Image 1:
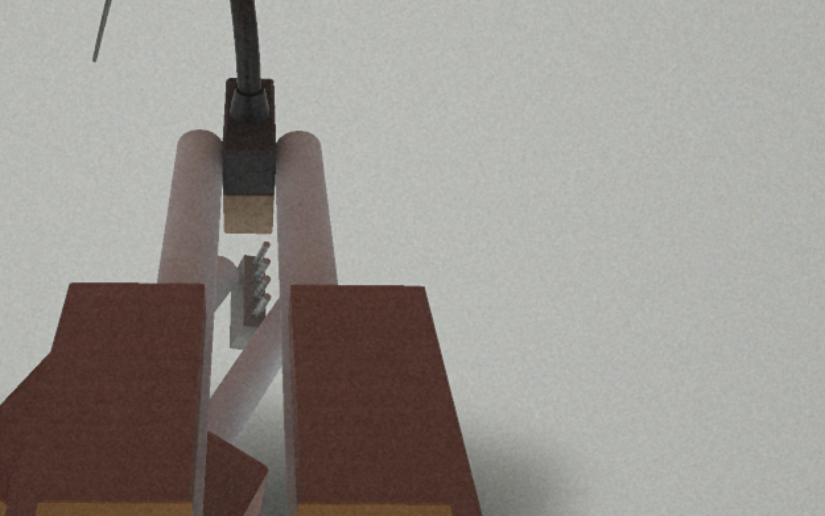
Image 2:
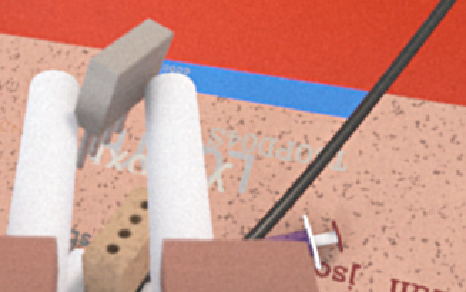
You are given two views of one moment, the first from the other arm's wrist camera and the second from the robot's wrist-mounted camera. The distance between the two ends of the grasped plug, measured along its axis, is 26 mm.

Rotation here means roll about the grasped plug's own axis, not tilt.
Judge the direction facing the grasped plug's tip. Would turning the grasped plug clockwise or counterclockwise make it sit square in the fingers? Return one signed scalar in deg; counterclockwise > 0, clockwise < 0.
-31
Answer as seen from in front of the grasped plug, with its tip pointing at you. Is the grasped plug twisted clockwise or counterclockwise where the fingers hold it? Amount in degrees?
Counterclockwise, 31°
